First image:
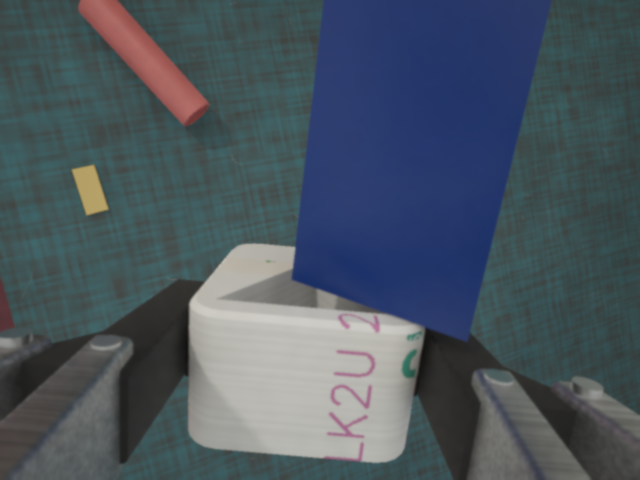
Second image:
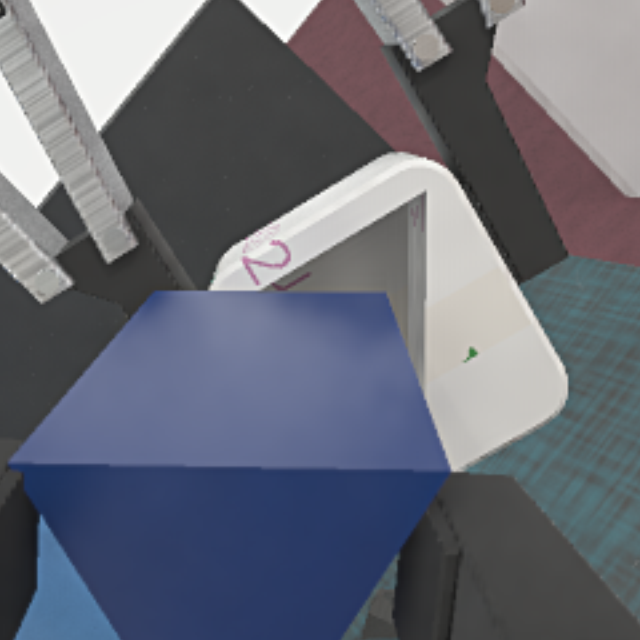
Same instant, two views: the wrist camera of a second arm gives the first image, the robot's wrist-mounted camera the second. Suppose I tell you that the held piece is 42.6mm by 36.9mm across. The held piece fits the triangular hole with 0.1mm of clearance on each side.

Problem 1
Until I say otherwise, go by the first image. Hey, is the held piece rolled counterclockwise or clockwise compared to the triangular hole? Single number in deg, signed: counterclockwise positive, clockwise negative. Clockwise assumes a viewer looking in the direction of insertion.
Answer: -31
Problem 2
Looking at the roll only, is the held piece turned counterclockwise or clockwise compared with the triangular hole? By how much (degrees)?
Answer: clockwise, 31°
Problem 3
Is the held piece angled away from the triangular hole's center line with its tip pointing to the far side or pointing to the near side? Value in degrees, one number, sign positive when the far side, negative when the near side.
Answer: +1
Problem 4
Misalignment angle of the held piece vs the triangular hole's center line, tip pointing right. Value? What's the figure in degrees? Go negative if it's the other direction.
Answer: -2
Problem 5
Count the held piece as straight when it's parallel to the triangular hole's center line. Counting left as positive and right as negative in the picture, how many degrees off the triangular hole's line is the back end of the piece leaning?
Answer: -2°
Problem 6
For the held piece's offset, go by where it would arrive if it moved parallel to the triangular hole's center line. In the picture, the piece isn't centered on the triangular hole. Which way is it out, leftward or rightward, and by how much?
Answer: Rightward, 19 mm
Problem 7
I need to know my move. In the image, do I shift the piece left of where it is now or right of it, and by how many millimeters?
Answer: Left of it, 19 mm
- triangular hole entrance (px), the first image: [314, 287]
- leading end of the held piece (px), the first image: [390, 292]
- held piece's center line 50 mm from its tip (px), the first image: [430, 76]
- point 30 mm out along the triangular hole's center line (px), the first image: [326, 165]
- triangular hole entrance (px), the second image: [358, 308]
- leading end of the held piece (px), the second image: [269, 356]
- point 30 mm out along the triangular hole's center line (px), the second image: [372, 342]
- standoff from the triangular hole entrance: 1 mm
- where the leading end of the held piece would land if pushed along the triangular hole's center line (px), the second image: [269, 355]
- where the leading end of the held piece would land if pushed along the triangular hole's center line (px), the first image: [390, 296]
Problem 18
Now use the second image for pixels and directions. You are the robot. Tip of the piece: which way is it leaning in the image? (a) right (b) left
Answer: a
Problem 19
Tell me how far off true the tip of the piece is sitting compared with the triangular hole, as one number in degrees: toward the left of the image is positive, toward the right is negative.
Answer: -2°
